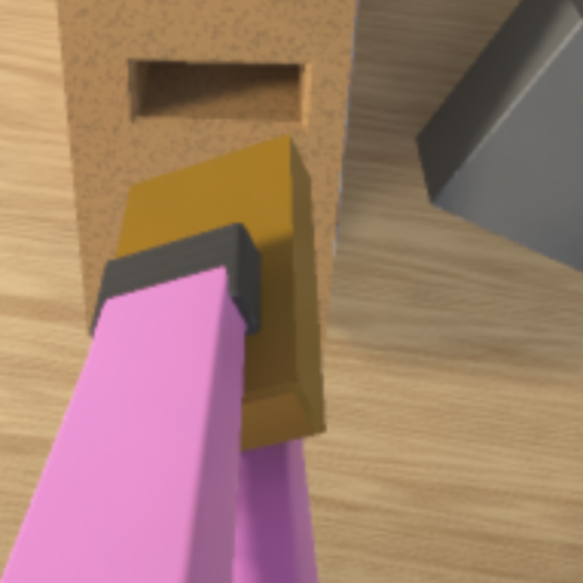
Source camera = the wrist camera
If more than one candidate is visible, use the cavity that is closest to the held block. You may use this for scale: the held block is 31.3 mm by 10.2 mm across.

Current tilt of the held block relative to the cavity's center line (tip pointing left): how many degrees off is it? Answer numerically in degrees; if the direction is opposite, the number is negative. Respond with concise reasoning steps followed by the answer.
Tip at (219, 178)
10 mm back along its center line: (216, 212)
If it were straight, that would be at (216, 212)
The difference has a component of 0.3 px right
At about 5.77 px/mm, that's 0.3 / 5.77 = 0.1 mm
Its rear end leans asin(0.1 / 10) = 1° that way, so its tip points left
Answer: 1
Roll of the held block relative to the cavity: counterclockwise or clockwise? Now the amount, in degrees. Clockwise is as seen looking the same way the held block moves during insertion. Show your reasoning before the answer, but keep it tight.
Across its tip, its midline runs from (147, 201) to (295, 153)
Matched to the cavity, that would run from (139, 175) to (300, 181)
So it's rolled about 24° counterclockwise
Answer: 24° counterclockwise
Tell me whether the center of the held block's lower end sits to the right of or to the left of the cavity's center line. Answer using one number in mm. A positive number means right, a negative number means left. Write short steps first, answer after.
Tip at (219, 178), cavity at (218, 95)
Gap along the axis ≈ 29.2 mm
Pushed straight in, it lands at (226, 95)
Its miss has a component of 7.7 px right
Scale that way ≈ 4.79 px/mm
Offset = 7.7 / 4.79 = 1.6 mm
Answer: 1.6
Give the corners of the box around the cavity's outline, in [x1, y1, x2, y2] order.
[134, 63, 305, 125]
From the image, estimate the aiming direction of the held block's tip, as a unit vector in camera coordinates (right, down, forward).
[0.11, -0.52, 0.85]
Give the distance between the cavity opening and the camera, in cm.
19.7 cm
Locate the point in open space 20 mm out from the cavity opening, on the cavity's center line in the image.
(213, 149)
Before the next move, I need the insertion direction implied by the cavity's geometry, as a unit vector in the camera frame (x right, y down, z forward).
[0.12, -0.52, 0.85]
